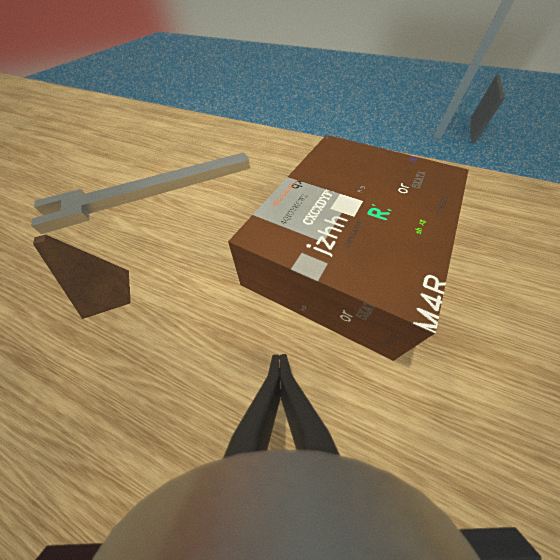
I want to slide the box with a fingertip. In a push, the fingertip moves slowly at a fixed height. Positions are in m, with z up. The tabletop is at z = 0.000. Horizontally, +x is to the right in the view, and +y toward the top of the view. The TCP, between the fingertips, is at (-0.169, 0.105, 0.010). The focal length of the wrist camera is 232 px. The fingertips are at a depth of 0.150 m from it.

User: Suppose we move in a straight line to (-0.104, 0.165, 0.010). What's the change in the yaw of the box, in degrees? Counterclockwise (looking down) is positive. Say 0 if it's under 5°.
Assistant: 14

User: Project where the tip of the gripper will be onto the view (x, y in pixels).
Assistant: (362, 286)

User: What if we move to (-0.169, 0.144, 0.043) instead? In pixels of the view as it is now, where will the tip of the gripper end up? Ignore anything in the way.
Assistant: (279, 287)

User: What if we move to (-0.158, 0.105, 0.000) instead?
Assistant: (295, 369)

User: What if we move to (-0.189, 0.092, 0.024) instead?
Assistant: (245, 382)
